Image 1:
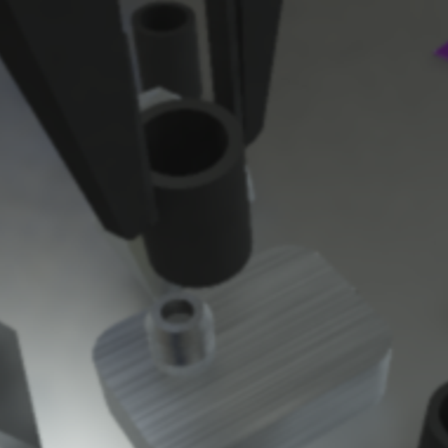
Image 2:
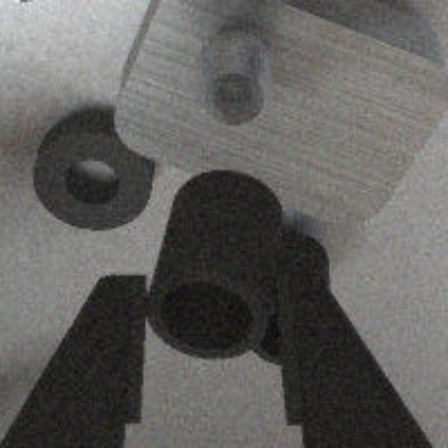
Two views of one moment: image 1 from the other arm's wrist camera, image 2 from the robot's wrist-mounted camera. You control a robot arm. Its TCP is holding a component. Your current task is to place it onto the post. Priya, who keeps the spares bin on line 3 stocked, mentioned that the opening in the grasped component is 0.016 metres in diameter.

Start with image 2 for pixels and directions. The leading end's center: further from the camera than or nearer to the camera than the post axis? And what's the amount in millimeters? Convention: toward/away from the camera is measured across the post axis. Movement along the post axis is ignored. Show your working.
Image 2: leading end at (227, 213), post at (233, 99)
Image 1: leading end at (199, 246), post at (177, 311)
Let g be the gap along the axis, d the offset away from image 2's camera, and s the offset to the right in image 2
s ≈ -0.2 mm
In image 2 it looks 21.3 mm out along the axis: 0.52 g + 0.86 d = 21.3
In image 1 it looks 12.1 mm out along the axis: 0.67 g - 0.53 d + 0.52 s = 12.1
Solving: g = 25.6 mm, d = 9.3 mm
Answer: further, 9.3 mm
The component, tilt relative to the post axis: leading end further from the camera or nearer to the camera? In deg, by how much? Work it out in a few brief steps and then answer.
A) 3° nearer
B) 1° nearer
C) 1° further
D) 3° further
If it were straight, the component would be seen about 37° from end-on
It's seen about 40° from end-on
Its back end leans 40 - 37 = 3° further from the camera, so its leading end points nearer to the camera
Answer: A
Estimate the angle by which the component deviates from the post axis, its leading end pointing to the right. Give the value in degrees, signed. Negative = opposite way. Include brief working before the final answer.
Leading end at (227, 213)
20 mm back along its center line: (212, 285)
If it were straight, that would be at (224, 282)
The difference has a component of 12.2 px to the left
At about 5.71 px/mm, that's 12.2 / 5.71 = 2.1 mm
Its back end leans asin(2.1 / 20) = 6° that way, so its leading end points to the right
Answer: +6
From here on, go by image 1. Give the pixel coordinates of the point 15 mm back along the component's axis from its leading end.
(190, 194)
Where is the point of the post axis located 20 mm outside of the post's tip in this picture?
(167, 247)
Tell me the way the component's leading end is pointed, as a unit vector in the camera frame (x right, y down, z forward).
[0.01, 0.50, 0.87]
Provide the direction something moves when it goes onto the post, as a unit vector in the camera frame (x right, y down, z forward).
[-0.01, 0.59, 0.80]
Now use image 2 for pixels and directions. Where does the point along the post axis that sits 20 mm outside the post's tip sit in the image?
(231, 155)
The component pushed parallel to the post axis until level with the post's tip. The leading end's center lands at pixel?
(231, 139)
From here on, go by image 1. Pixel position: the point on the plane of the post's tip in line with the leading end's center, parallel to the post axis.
(209, 329)
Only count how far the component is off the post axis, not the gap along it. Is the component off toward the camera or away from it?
toward
